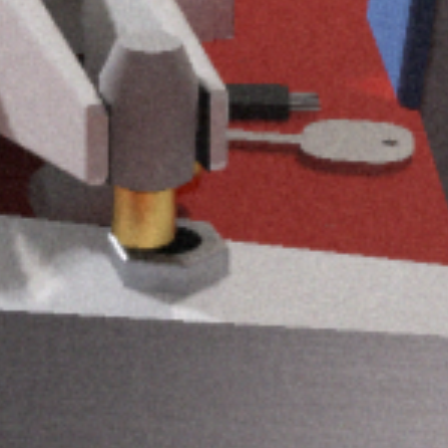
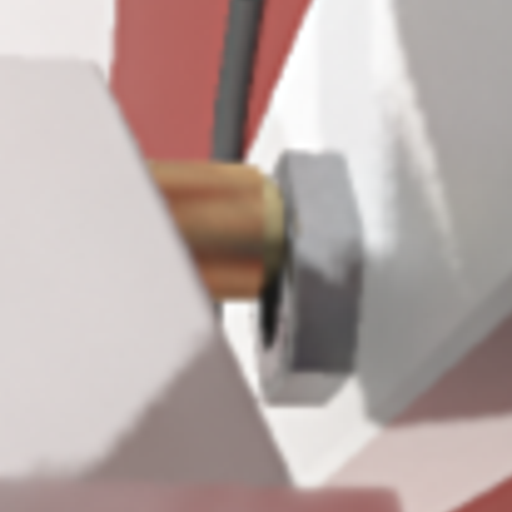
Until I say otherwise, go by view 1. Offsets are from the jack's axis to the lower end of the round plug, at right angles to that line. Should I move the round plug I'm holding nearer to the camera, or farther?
I should move it farther.

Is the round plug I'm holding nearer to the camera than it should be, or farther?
It's nearer than it should be.

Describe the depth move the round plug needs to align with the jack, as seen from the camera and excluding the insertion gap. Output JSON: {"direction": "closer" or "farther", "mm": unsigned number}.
{"direction": "farther", "mm": 1.4}

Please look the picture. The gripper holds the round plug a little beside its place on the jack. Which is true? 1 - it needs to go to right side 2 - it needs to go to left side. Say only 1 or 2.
1

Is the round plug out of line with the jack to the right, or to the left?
left

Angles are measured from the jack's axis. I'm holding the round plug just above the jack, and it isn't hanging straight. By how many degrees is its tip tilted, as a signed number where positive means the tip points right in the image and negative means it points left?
-2°

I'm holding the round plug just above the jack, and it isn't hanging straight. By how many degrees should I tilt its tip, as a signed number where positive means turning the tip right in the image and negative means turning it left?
2°

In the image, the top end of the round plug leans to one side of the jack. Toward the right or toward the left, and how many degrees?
Toward the right, 2°
